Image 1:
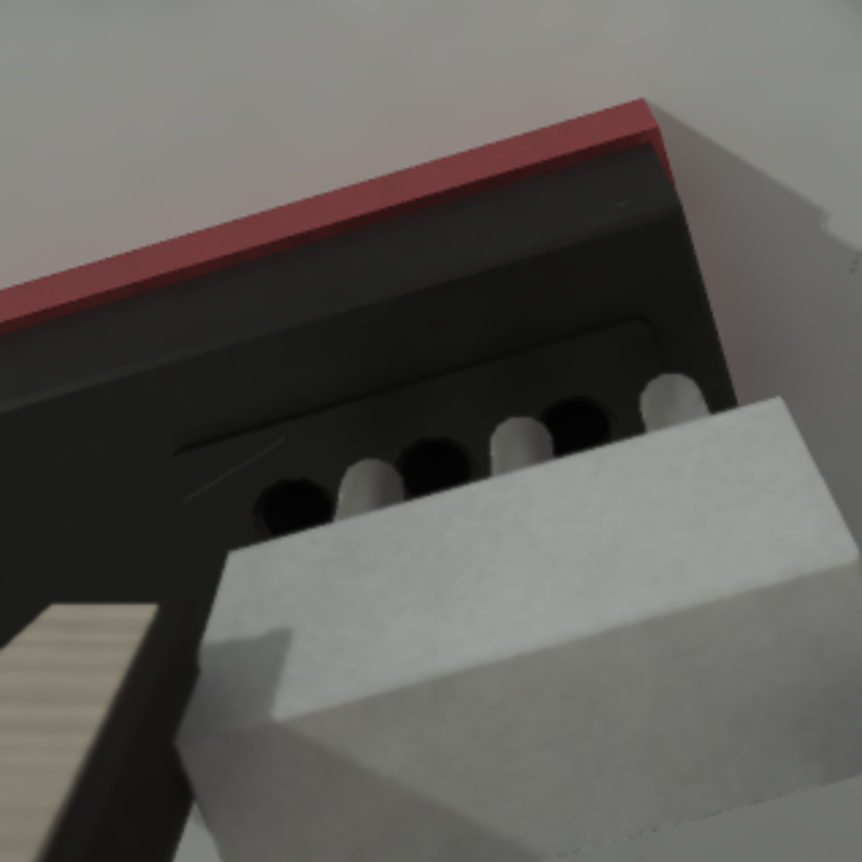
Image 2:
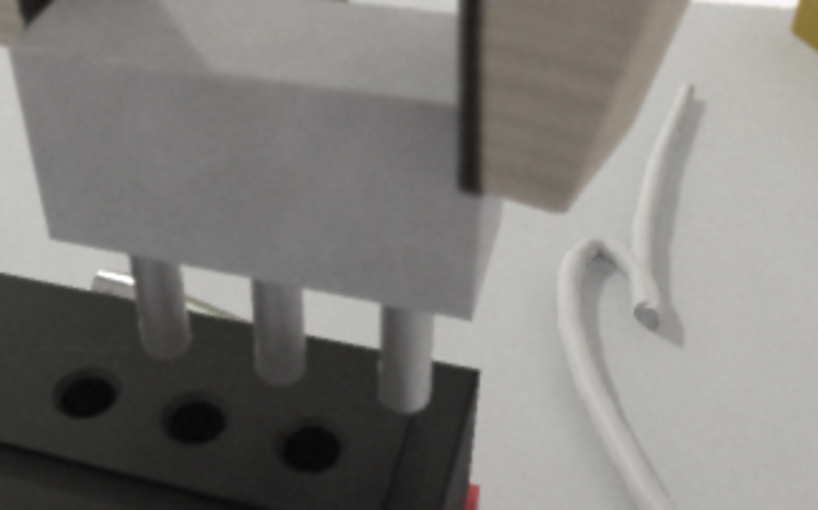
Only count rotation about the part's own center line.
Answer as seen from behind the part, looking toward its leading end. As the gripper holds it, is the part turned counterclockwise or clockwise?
counterclockwise
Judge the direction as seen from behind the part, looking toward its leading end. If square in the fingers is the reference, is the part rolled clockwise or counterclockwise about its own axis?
counterclockwise
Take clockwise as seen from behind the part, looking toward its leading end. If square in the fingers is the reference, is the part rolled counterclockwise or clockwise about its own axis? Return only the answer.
counterclockwise
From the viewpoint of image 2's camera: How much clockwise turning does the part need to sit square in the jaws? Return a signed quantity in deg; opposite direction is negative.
16
